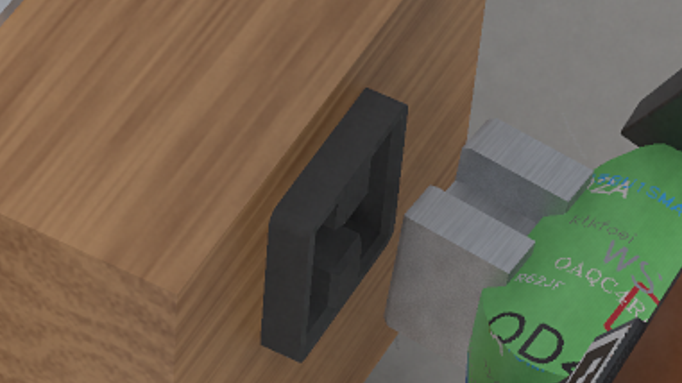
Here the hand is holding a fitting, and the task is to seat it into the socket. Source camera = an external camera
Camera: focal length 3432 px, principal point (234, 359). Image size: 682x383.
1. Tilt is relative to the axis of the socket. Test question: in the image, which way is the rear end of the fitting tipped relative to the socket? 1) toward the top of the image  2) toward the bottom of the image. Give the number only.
2

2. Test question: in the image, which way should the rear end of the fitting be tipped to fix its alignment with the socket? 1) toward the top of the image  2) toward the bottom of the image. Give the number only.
1

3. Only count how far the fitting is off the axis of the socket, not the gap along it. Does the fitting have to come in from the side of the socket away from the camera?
Yes

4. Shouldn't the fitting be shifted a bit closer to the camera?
Yes

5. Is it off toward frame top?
Yes
